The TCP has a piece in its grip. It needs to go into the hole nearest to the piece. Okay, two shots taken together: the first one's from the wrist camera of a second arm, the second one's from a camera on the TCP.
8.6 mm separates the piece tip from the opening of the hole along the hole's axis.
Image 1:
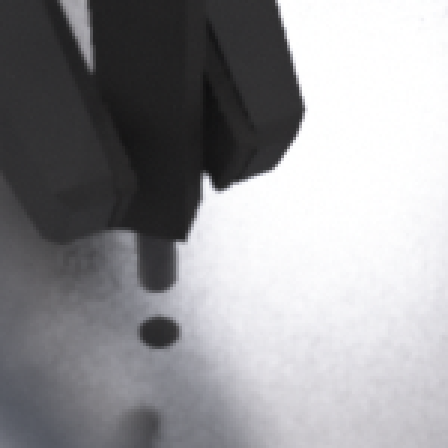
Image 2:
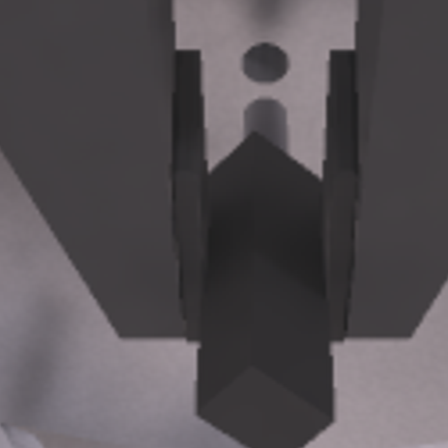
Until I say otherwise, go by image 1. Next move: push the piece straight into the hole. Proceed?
Yes. It's lined up and straight, so push it straight in.
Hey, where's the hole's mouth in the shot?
[159, 332]
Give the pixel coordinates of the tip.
[157, 278]
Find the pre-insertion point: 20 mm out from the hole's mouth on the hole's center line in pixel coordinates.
[155, 198]
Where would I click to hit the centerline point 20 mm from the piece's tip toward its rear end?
[152, 129]
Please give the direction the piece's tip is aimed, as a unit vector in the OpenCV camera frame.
[-0.04, 0.61, 0.79]
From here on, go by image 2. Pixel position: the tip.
[265, 115]
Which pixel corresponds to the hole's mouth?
[265, 63]
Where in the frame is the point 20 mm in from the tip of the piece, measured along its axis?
[265, 251]
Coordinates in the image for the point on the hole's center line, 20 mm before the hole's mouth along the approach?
[265, 189]
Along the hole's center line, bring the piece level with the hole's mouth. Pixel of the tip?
[265, 63]
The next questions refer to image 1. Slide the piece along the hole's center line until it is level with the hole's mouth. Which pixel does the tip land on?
[159, 332]
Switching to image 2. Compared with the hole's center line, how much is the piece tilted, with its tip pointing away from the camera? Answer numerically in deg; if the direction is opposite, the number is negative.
0
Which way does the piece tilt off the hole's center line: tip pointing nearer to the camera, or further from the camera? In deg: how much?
0 degrees
